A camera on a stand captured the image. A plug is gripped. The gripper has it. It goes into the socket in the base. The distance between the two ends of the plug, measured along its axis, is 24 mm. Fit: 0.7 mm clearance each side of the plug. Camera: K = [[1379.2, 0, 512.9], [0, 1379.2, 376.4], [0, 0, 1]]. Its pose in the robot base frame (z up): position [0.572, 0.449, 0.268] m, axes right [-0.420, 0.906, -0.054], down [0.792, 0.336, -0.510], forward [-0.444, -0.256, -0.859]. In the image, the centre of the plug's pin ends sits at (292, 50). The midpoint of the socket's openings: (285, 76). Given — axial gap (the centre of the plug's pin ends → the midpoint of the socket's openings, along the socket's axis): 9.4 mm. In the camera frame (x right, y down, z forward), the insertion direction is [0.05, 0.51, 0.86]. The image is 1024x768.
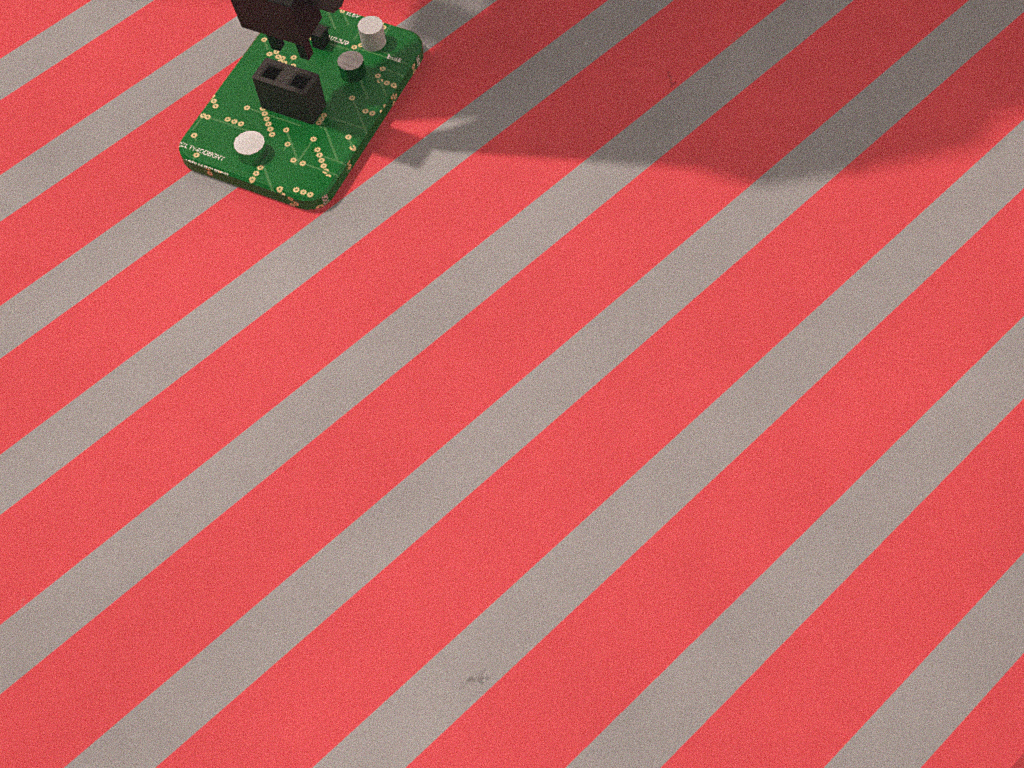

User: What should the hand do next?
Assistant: Tilt the plug's upper end 4° to the right and 3° further from the camera, pivoting on its tip. Shift the plug 3.3 mm to the left and 1.8 mm further from the camera. Then slide it straight in.
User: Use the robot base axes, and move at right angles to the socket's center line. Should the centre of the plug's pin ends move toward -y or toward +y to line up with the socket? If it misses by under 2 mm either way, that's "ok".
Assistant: -y
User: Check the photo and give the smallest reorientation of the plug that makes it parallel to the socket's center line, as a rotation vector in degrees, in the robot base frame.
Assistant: [-1, -5, 0]
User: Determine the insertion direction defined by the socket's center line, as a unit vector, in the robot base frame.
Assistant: [0.00, 0.00, -1.00]
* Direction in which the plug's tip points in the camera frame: [0.10, 0.44, 0.89]
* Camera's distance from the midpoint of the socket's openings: 35.3 cm
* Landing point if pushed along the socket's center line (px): (299, 78)
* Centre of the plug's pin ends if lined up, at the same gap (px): (277, 48)
